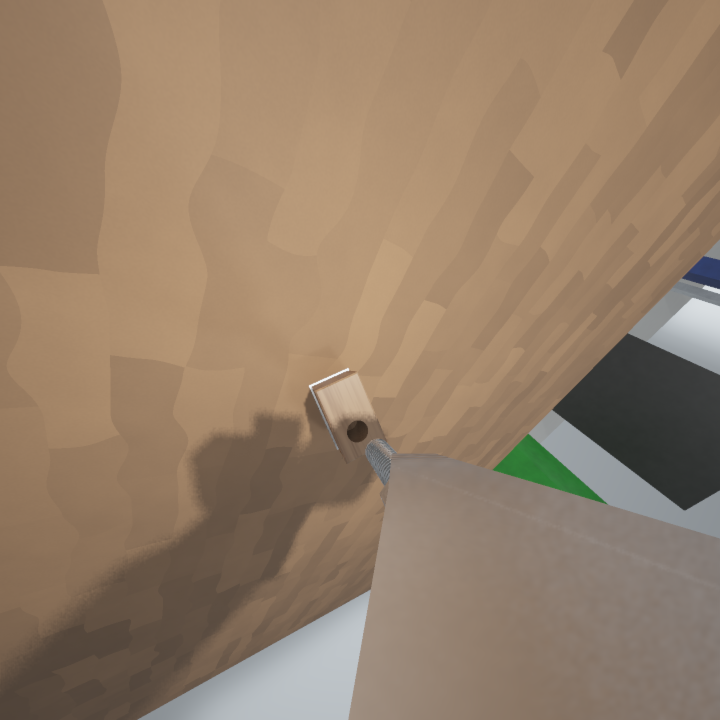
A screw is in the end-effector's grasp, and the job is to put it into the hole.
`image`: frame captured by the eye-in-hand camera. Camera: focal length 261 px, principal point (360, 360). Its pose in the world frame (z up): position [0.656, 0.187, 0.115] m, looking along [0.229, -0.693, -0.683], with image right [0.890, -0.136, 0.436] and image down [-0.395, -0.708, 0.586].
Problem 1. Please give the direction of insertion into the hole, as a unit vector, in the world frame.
[0.00, -0.65, -0.76]

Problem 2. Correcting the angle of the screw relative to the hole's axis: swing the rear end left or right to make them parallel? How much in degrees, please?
2 deg right

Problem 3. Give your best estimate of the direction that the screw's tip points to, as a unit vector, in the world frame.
[0.04, -0.63, -0.77]

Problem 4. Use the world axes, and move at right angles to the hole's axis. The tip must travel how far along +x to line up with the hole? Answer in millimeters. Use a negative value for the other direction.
-2

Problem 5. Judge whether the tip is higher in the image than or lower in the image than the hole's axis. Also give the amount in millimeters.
2 mm lower

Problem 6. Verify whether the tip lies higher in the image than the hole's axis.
No
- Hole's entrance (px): (357, 431)
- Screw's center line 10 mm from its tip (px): (384, 460)
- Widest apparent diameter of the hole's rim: 23 px
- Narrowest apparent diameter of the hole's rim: 21 px
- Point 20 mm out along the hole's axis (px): (369, 443)
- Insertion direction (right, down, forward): [-0.24, 0.02, 0.97]
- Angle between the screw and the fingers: 13 deg
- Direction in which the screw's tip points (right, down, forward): [-0.21, -0.02, 0.98]
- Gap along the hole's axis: 21 mm
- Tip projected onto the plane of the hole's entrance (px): (363, 435)
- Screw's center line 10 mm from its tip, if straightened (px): (385, 459)
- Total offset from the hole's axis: 4 mm
